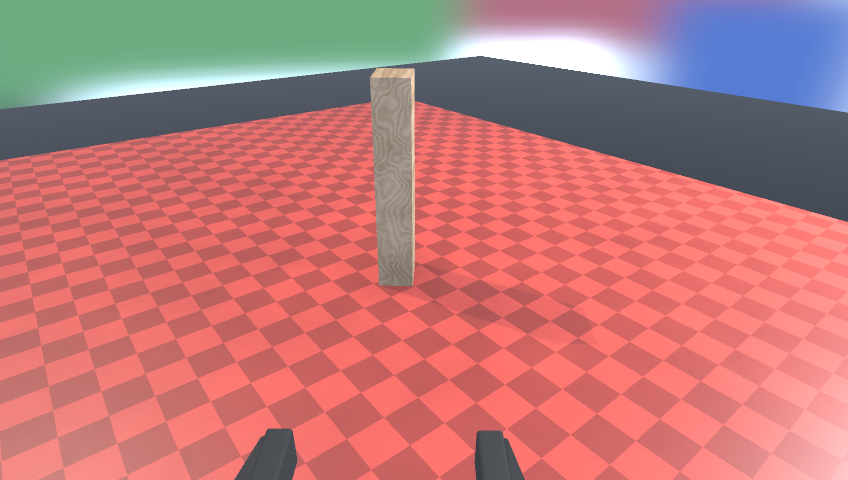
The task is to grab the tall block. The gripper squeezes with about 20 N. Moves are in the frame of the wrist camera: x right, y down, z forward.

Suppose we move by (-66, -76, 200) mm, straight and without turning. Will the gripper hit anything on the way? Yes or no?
No

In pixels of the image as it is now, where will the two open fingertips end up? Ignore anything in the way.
(272, 201) and (341, 201)

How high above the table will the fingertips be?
36 mm

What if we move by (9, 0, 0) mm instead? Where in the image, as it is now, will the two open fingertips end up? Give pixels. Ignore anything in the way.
(333, 444) and (513, 446)

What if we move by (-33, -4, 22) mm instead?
(202, 399) and (356, 400)

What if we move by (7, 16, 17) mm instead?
(335, 475) and (493, 477)
